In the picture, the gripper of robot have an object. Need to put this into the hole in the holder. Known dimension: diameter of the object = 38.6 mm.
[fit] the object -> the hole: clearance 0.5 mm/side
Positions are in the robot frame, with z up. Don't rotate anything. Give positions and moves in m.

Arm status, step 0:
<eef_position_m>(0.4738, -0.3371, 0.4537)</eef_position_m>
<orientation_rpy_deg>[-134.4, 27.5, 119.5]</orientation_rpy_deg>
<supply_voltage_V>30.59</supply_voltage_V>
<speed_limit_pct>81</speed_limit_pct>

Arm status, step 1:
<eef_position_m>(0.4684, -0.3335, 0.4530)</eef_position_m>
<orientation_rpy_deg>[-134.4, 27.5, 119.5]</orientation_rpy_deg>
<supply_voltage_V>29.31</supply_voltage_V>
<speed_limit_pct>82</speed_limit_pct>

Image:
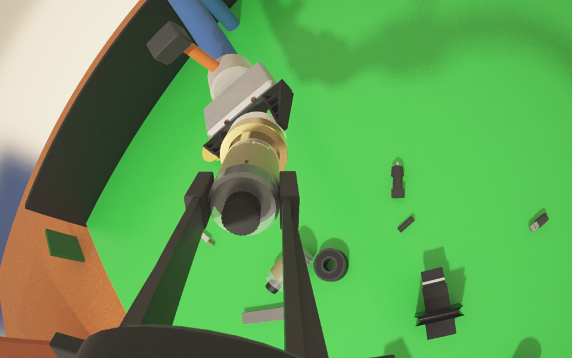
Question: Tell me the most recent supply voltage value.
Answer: 29.31 V

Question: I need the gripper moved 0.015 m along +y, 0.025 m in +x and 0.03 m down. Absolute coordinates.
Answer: (0.4934, -0.3185, 0.4230)
